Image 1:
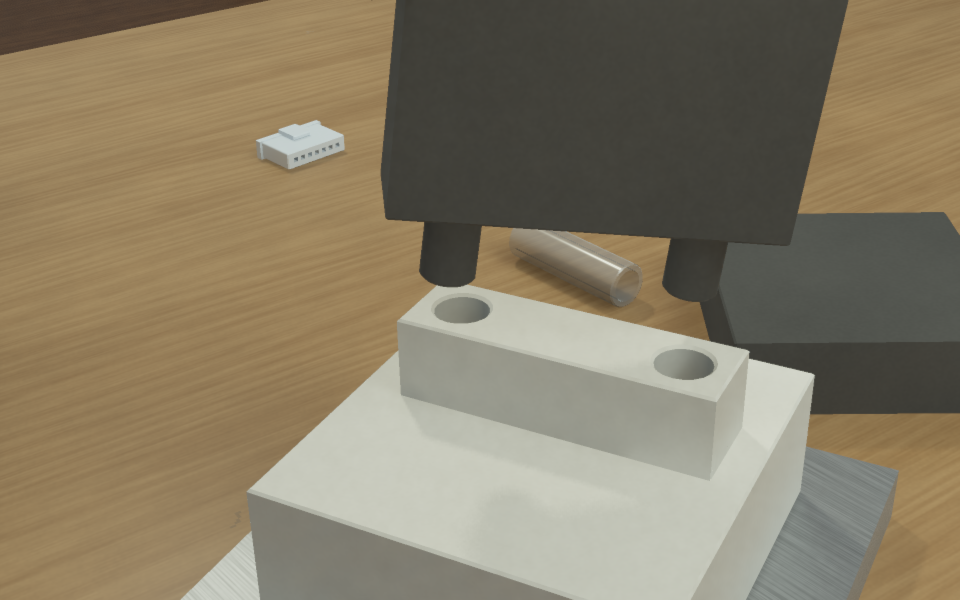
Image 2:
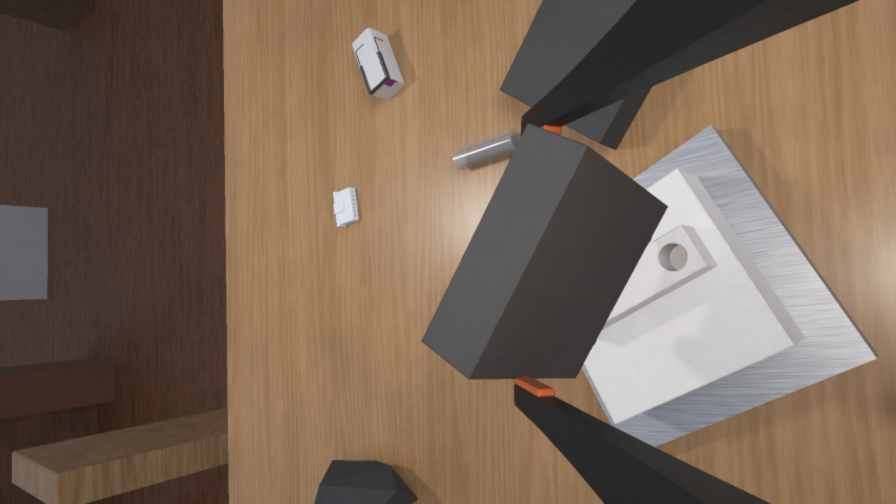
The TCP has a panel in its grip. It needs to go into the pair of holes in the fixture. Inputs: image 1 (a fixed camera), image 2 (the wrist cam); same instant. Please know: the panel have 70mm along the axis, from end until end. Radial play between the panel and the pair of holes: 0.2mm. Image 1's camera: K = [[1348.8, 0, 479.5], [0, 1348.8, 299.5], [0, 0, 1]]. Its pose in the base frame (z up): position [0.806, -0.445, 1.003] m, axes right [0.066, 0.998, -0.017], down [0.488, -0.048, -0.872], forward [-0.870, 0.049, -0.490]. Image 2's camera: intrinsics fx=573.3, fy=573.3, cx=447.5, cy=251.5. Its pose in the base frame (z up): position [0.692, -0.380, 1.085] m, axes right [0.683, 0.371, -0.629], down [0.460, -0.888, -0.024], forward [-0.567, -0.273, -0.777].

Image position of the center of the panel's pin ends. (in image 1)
(569, 284)
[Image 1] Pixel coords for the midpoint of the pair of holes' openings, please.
(568, 333)
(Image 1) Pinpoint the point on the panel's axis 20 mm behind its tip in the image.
(589, 160)
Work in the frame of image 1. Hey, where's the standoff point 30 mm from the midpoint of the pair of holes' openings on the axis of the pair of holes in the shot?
(572, 154)
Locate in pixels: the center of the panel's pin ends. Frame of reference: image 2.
(612, 286)
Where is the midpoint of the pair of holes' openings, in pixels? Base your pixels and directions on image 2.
(623, 285)
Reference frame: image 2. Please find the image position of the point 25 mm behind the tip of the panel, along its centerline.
(580, 276)
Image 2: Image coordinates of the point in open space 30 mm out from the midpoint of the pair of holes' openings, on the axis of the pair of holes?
(583, 287)
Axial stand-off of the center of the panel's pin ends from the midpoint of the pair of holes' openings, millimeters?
9 mm
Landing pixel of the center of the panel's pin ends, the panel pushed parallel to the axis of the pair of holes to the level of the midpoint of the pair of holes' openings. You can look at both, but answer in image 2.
(623, 285)
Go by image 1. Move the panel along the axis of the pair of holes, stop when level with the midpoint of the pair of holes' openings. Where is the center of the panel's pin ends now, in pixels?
(568, 333)
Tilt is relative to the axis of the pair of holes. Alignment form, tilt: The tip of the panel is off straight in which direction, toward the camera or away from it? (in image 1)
The tip is off straight by 4° toward the camera.
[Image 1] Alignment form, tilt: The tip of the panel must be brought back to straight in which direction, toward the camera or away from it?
The tip must be brought back 4° away from the camera.
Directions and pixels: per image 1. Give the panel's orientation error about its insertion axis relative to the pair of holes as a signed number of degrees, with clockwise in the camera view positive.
-33°
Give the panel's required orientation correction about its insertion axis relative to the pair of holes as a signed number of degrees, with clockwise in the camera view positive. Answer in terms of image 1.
33°
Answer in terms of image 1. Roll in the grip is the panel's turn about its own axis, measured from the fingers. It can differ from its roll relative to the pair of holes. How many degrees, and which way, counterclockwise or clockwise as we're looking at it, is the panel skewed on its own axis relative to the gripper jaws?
25 degrees clockwise
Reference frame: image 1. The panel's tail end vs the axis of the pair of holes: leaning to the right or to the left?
right
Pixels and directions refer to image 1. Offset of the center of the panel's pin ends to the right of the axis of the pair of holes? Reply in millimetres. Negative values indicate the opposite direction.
0
